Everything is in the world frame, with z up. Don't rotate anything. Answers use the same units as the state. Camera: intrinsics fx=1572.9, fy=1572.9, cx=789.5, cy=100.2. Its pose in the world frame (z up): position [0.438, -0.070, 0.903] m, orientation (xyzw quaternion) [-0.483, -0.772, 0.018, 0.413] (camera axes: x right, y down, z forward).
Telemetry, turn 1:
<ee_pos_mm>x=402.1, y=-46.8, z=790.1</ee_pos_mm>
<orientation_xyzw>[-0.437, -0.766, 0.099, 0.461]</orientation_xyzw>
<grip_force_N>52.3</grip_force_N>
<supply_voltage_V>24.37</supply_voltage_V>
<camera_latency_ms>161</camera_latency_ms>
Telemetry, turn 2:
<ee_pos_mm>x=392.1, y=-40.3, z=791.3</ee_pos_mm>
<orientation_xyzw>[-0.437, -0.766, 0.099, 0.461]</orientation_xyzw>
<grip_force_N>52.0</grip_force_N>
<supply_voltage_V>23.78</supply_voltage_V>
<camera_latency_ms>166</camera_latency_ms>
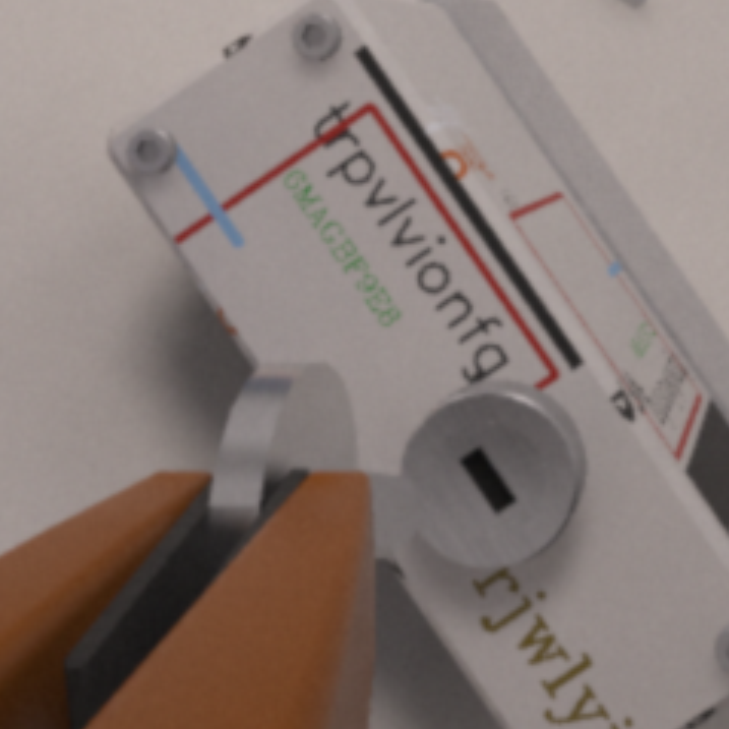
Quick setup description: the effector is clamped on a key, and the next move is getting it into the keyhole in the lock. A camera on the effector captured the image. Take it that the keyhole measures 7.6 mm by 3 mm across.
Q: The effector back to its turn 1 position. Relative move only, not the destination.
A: x=10.0, y=-6.5, z=-1.2

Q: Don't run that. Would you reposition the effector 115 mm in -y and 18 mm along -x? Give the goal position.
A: x=374.1, y=-155.3, z=791.3
